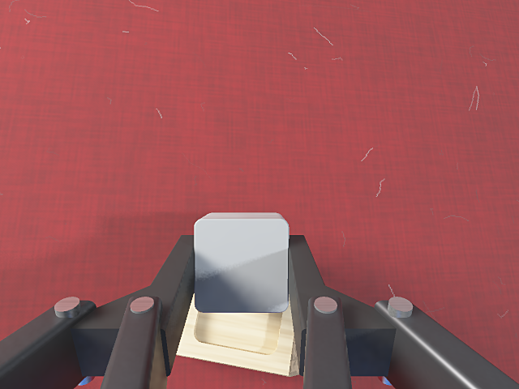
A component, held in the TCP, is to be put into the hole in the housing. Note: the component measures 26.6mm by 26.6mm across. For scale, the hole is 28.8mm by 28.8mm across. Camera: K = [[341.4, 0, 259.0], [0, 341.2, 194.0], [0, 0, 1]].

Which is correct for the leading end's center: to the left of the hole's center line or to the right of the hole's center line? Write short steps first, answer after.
Leading end at [244, 251], hole at [241, 304]
Gap along the axis ≈ 6.3 mm
Pushed straight in, it lands at [244, 253]
Its miss has a component of 2.5 px right
Scale that way ≈ 2.82 px/mm
Offset = 2.5 / 2.82 = 0.9 mm
Answer: right
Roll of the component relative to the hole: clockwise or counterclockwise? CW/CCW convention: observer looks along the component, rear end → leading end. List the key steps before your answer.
Across its leading end, its midline runs from [205, 251] to [282, 251]
Matched to the hole, that would run from [205, 244] to [282, 257]
So it's rolled about 10° counterclockwise
Answer: counterclockwise
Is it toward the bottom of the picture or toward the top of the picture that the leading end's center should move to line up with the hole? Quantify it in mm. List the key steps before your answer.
Leading end at [244, 251], hole at [241, 304]
Gap along the axis ≈ 6.3 mm
Pushed straight in, it lands at [244, 253]
Its miss has a component of 50.7 px toward the top of the picture
Scale that way ≈ 2.9 px/mm
Offset = 50.7 / 2.9 = 17.5 mm
Answer: 17.5 mm down
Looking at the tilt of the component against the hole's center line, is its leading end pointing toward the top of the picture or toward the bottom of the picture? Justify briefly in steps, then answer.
Leading end at [244, 251]
20 mm back along its center line: [241, 264]
If it were straight, that would be at [241, 241]
The difference has a component of 22.4 px toward the bottom of the picture
At about 3.5 px/mm, that's 22.4 / 3.5 = 6.4 mm
Its rear end leans asin(6.4 / 20) = 19° that way, so its leading end points toward the top of the picture
Answer: up
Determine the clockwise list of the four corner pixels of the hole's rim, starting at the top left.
[209, 255], [288, 269], [276, 357], [191, 340]
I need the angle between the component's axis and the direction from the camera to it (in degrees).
11
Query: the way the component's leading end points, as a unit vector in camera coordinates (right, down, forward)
[-0.01, -0.03, 1.00]
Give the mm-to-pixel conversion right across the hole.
2.9
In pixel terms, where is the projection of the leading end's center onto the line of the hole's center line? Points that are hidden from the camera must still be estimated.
[240, 304]
